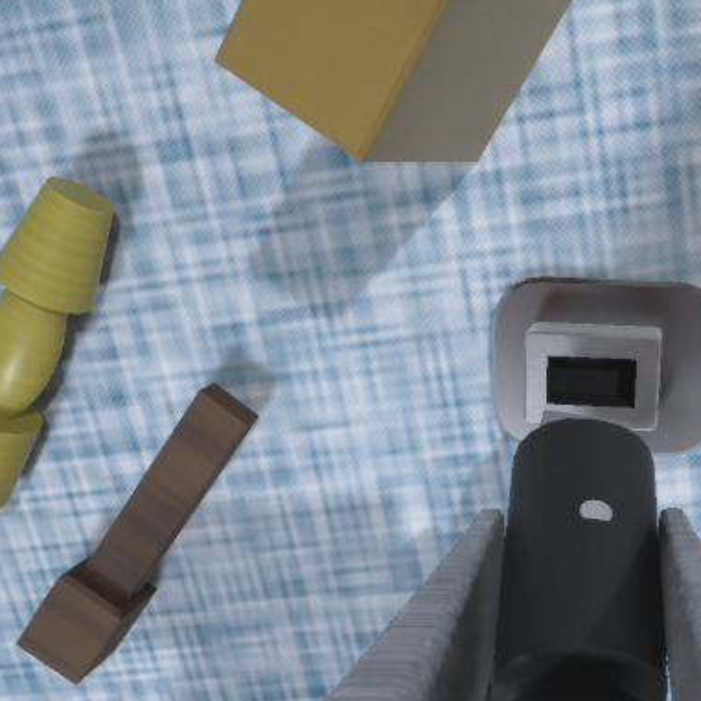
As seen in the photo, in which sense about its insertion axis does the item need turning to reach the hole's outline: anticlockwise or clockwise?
anticlockwise

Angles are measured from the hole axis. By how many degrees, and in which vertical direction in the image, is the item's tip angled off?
26° up

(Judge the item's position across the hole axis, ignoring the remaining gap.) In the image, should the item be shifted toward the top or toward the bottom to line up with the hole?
Toward the top

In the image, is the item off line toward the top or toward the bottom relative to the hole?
Toward the bottom

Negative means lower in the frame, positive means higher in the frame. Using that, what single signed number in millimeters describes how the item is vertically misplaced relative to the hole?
-5 mm

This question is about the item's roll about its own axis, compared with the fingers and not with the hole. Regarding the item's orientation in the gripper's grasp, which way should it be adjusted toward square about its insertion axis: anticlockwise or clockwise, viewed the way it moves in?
Anticlockwise

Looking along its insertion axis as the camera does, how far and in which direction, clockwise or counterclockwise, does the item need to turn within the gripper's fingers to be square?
It needs to turn 12° counterclockwise in the fingers.

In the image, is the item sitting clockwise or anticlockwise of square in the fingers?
clockwise

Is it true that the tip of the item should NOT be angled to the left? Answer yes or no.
yes

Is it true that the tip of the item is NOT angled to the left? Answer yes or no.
no

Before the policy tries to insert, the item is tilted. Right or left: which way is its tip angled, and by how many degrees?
Left, 4 degrees
